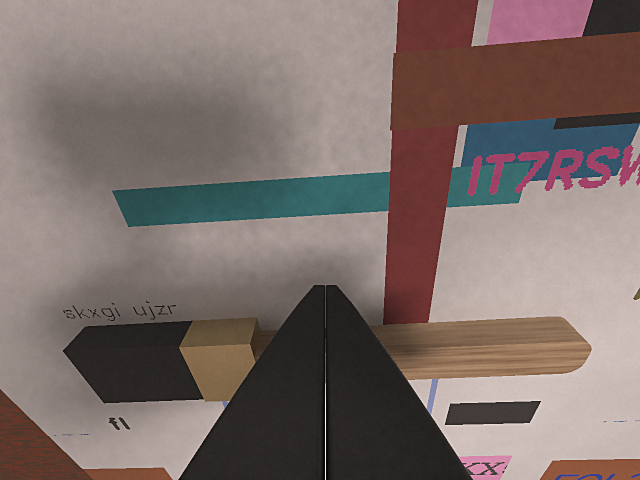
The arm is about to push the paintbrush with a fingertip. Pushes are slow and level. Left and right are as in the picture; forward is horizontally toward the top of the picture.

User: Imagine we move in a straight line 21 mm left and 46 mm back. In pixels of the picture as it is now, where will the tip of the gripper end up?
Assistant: (273, 377)

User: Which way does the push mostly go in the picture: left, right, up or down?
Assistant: down

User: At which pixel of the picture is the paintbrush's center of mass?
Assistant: (289, 357)

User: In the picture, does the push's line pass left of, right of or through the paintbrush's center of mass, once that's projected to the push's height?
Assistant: Through it

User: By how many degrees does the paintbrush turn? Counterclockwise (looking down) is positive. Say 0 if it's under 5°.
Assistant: 0

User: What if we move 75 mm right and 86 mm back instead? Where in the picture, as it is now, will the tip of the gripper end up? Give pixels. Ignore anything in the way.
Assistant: (479, 433)

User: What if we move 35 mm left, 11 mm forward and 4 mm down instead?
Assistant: (217, 259)

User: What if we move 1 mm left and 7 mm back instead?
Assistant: (322, 308)
